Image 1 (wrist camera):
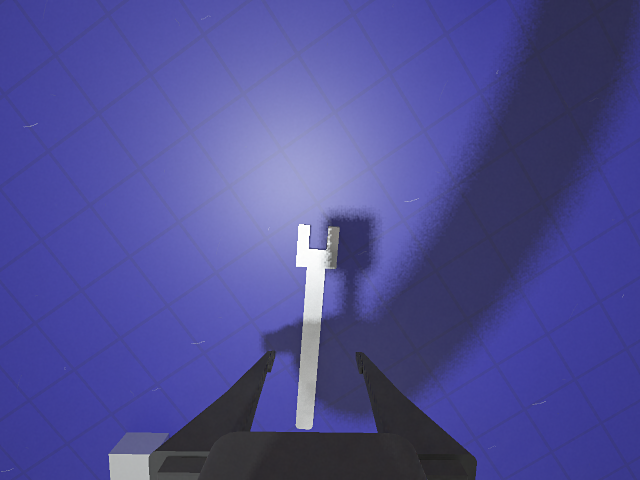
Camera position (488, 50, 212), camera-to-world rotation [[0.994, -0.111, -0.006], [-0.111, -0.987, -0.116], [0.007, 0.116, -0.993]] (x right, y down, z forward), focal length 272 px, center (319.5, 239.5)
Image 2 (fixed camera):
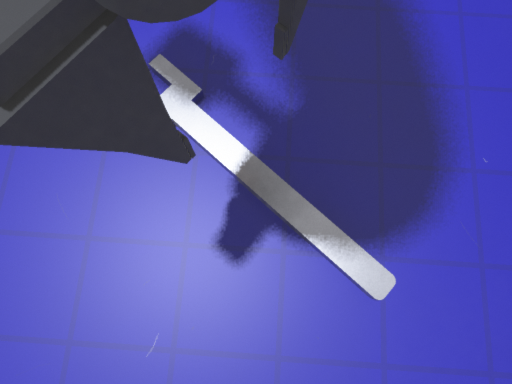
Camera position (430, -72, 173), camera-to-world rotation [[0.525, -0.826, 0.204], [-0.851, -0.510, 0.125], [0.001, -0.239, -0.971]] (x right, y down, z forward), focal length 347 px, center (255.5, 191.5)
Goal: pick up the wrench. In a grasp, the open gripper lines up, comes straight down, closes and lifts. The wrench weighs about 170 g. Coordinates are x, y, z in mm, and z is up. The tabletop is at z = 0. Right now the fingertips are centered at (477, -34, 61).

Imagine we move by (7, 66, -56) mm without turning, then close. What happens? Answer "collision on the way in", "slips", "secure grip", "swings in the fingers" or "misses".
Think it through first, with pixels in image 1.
Open fingertips: (284, 232) and (346, 233)
Their height above the table: 4 mm
Way in: clear.
The fingers overlap it by 4 mm from their tips.
Width at the pads: 30 mm
Once gripped, the pads press on it head-on.
Weight: about 170 g
Center of mass: (312, 320), 70 mm horizontally from the middle of where it's gripped
The pads can hold that.
Answer: secure grip

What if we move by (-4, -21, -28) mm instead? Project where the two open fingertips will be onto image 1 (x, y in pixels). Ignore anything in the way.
(279, 361) and (346, 362)

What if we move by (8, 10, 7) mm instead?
(284, 342) and (368, 343)

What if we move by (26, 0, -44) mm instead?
(319, 318) and (382, 319)

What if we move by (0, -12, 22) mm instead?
(271, 398) and (363, 399)

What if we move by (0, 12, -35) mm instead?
(280, 311) and (347, 312)

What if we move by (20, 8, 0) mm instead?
(307, 337) and (387, 338)
